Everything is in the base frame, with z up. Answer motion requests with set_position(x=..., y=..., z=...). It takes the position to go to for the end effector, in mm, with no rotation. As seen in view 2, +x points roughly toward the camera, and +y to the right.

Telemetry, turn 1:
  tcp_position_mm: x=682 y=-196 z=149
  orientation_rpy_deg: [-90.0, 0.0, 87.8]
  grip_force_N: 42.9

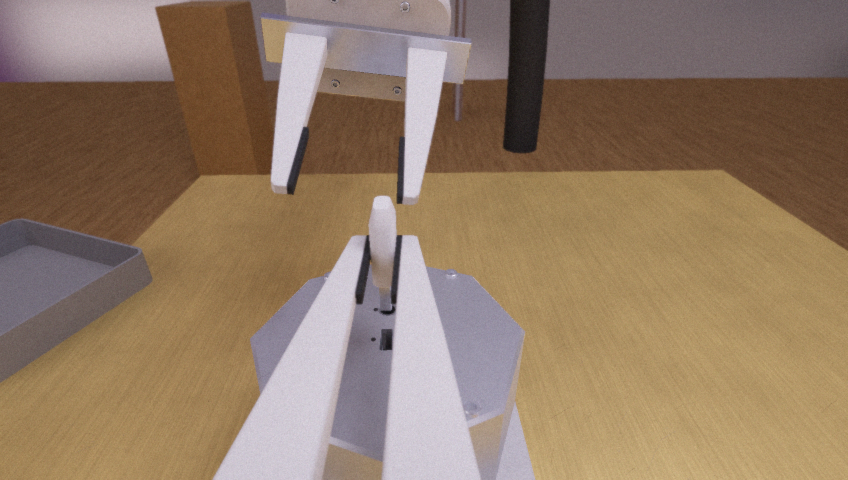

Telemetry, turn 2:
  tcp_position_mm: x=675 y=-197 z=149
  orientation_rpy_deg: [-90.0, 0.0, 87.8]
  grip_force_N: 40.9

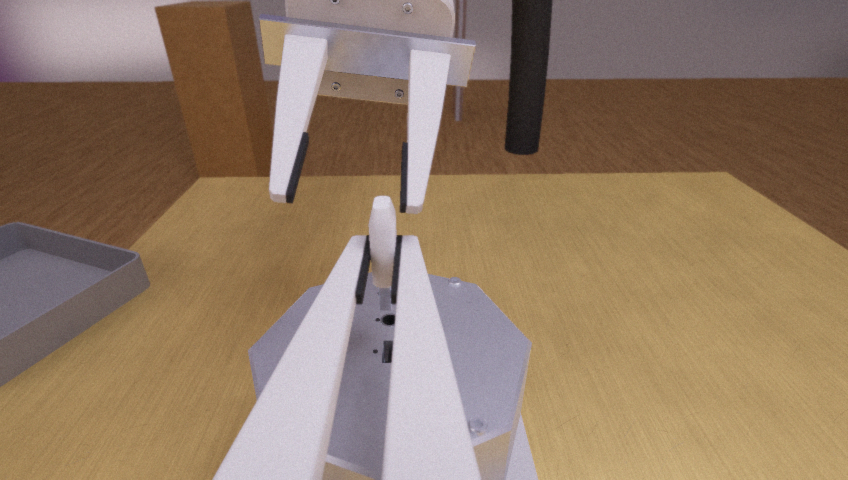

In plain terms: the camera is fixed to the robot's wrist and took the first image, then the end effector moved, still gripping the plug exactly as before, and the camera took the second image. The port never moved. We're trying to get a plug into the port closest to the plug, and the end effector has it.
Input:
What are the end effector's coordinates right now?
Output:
x=675 y=-197 z=149

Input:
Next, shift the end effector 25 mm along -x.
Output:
set_position(x=650, y=-197, z=149)
